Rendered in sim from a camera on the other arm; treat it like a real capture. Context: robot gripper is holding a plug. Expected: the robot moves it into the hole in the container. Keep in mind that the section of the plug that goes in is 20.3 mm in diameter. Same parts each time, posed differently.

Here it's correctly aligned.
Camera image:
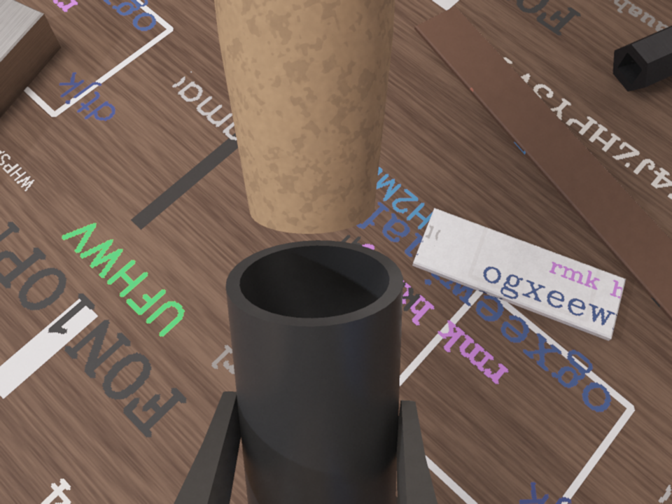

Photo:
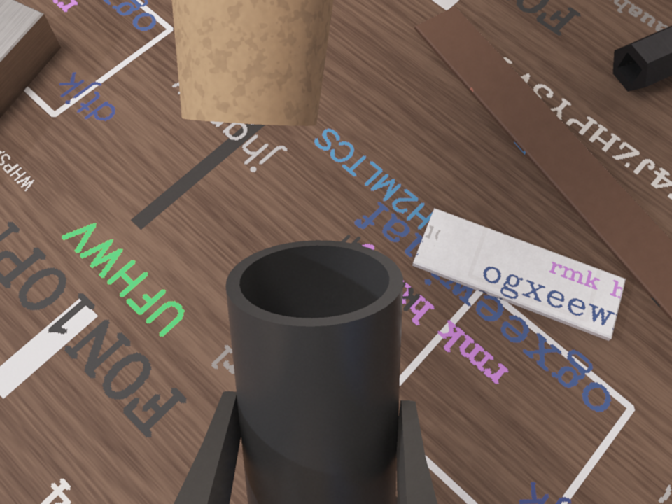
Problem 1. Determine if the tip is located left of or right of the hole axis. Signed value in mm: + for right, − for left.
-7.3
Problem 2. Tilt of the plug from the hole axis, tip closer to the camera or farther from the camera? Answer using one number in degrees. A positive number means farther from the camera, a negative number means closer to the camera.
-14
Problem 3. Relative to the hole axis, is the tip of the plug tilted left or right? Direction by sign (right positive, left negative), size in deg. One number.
-5

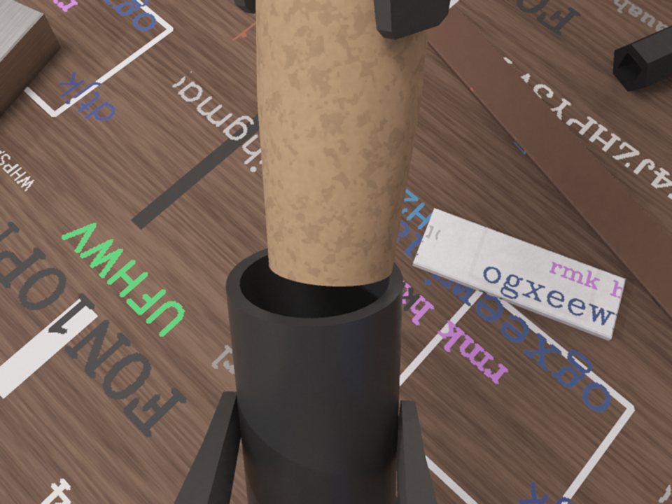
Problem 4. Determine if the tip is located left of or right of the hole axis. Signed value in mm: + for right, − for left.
2.2
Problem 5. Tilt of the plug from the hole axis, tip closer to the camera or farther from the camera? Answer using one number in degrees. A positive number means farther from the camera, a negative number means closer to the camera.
-10
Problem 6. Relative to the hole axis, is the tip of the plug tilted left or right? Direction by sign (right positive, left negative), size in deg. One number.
-4

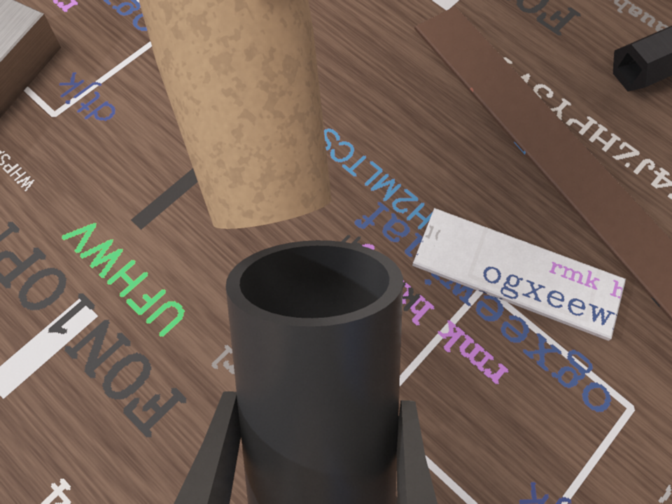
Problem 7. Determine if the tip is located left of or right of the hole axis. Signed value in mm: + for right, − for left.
-5.3
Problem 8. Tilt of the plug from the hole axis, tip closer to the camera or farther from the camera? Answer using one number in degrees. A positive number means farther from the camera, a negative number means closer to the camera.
-12
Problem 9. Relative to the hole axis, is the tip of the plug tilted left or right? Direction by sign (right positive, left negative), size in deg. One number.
9
